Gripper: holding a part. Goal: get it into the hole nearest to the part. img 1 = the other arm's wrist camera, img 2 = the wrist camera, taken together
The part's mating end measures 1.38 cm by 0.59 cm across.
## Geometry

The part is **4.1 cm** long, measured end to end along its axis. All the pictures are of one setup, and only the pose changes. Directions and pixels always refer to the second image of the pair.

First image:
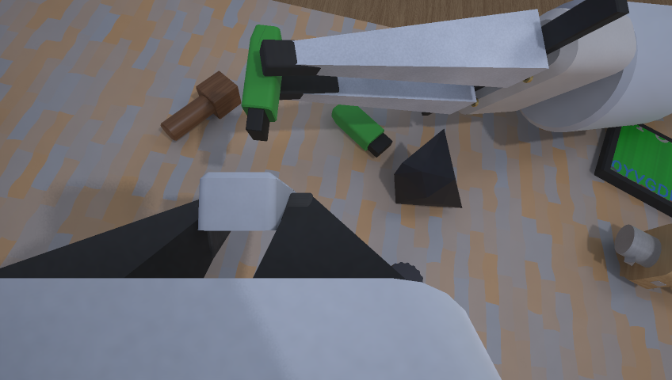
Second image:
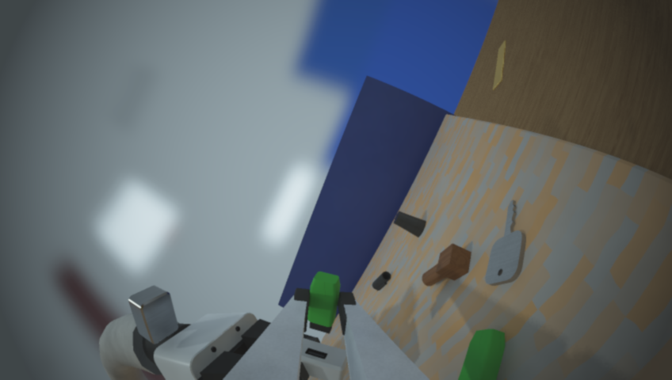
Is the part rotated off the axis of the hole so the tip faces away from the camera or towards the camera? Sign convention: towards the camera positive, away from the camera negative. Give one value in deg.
-6
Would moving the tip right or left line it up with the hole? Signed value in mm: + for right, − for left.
-1
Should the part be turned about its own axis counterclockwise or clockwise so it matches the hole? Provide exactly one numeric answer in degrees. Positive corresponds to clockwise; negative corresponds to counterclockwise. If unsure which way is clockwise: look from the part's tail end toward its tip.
2
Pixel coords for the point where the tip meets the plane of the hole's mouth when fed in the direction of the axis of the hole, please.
(318, 348)

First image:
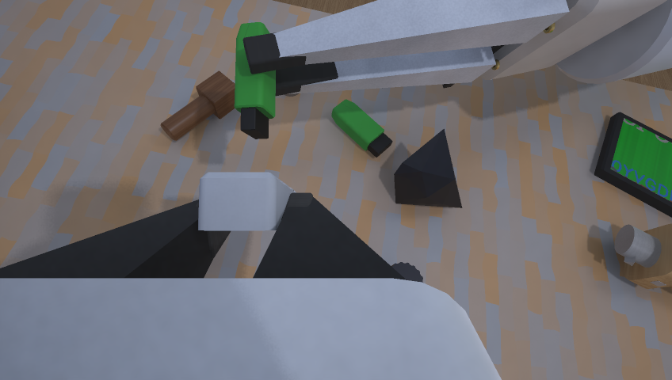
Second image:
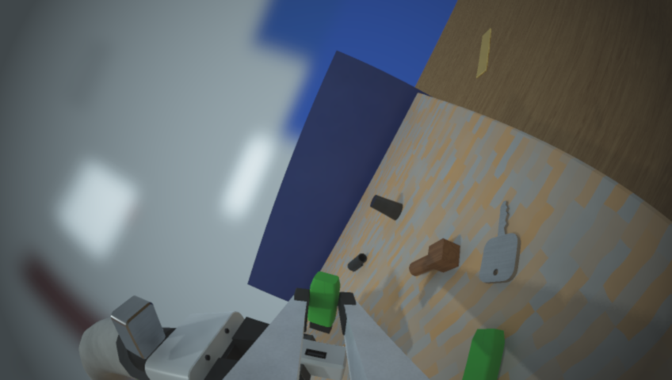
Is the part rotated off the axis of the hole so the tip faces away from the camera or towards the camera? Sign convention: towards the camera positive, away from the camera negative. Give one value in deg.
0
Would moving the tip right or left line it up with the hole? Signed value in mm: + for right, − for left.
-1
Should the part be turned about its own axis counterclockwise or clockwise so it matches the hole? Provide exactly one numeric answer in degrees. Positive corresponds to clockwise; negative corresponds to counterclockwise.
-9
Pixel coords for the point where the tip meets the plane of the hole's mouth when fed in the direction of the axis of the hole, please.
(318, 347)

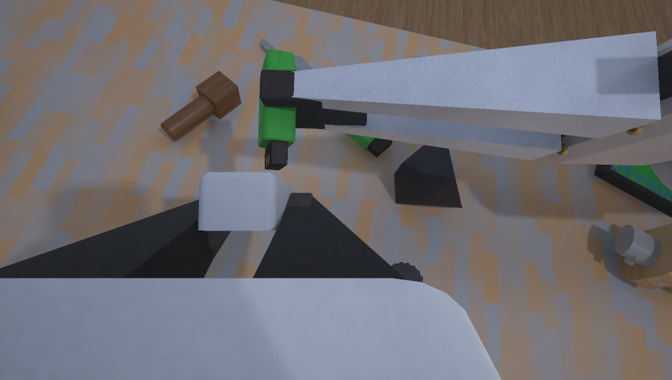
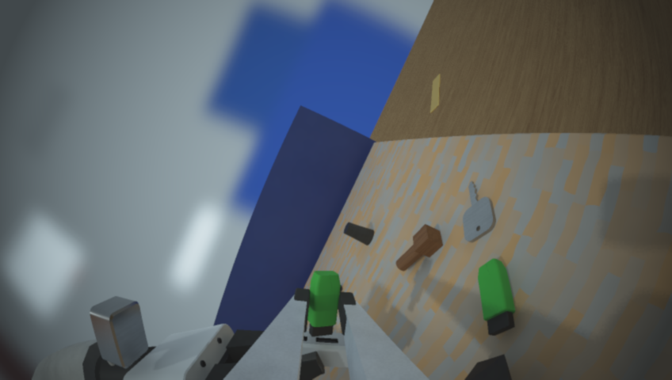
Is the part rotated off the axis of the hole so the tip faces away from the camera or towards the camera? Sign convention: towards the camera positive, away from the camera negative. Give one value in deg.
0
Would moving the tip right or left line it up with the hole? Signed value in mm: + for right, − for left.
4
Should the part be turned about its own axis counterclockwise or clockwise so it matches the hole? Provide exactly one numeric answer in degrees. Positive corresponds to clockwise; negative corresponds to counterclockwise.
21
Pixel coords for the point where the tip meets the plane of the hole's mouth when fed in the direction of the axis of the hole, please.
(319, 341)
